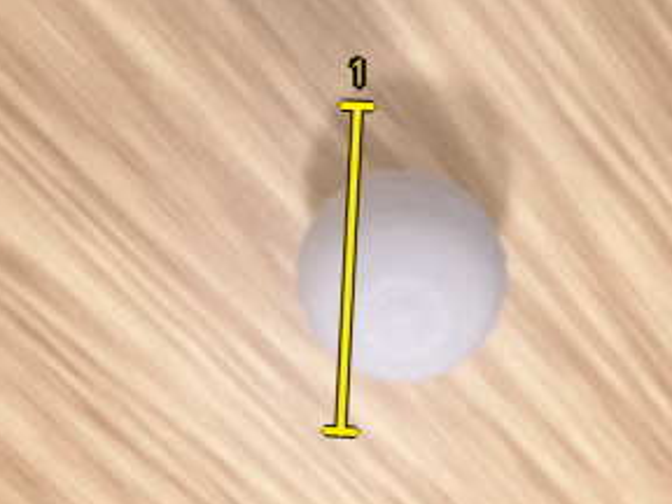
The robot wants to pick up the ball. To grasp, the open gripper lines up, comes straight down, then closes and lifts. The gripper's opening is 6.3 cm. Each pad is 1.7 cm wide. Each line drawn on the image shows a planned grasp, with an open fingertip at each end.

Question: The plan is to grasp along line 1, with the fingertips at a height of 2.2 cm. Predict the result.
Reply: It's held firmly, and lifts cleanly.
